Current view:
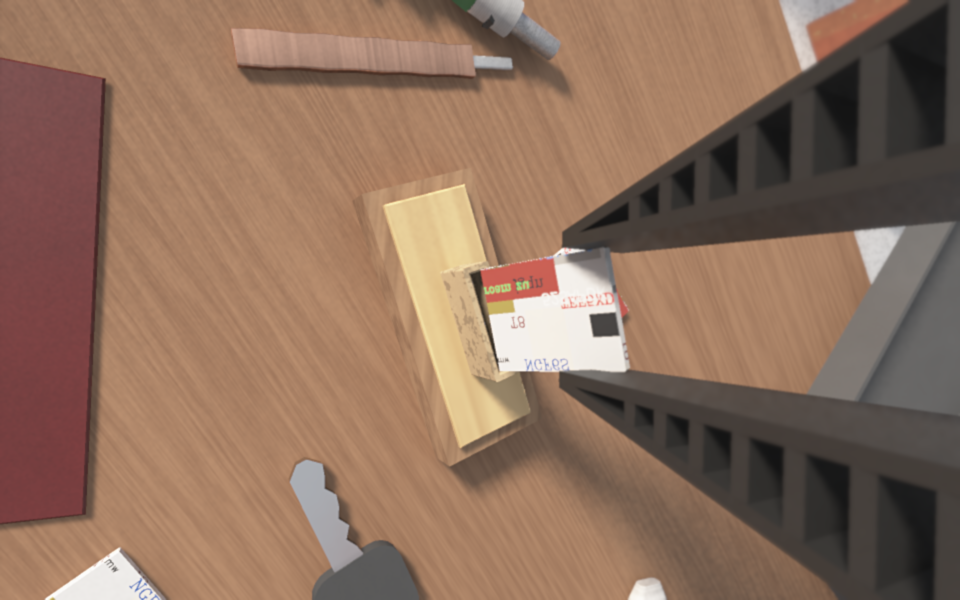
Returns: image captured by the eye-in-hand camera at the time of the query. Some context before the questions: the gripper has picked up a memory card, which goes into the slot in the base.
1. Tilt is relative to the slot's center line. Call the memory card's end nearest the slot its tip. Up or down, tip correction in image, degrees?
Up 6.5°

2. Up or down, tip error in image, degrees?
Down 6.5°

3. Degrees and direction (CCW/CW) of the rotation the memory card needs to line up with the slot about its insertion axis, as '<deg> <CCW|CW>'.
6.8 CCW

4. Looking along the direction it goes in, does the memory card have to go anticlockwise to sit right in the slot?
Yes

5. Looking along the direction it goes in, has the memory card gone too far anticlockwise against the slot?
No

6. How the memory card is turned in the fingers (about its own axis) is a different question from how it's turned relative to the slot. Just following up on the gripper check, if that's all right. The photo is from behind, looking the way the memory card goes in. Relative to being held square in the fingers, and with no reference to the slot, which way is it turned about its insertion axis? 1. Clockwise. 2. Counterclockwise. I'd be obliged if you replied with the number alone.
2

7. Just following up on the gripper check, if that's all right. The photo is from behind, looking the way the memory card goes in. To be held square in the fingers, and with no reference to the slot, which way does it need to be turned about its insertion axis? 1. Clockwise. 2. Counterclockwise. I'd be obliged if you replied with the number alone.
1

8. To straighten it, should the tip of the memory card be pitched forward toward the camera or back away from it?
The tip should be pitched back away from the camera.

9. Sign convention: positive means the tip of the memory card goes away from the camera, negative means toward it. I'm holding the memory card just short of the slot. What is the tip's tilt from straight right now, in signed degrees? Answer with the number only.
-19.2

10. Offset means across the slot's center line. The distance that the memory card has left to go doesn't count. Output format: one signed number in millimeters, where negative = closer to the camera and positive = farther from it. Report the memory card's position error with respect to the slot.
-2.9

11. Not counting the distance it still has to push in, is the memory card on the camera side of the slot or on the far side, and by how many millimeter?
On the camera side, 2.9 mm.

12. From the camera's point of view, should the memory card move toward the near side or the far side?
Toward the far side.
